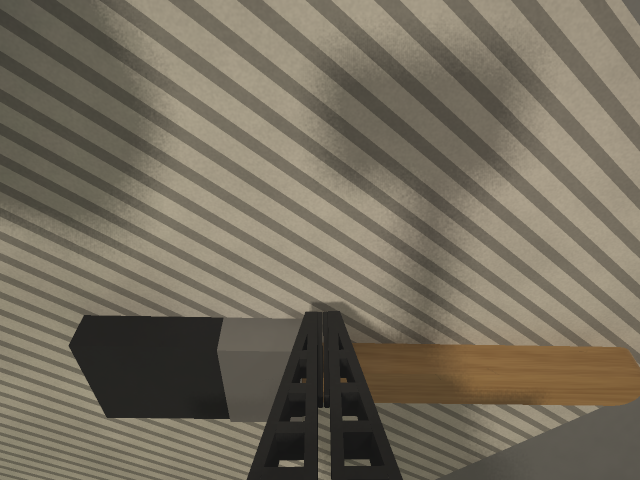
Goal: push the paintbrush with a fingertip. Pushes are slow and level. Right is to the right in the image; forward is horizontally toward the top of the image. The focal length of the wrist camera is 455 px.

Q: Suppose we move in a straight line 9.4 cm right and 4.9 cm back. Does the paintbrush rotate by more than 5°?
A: Yes

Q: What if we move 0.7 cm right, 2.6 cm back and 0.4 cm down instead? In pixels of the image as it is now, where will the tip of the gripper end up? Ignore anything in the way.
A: (342, 359)
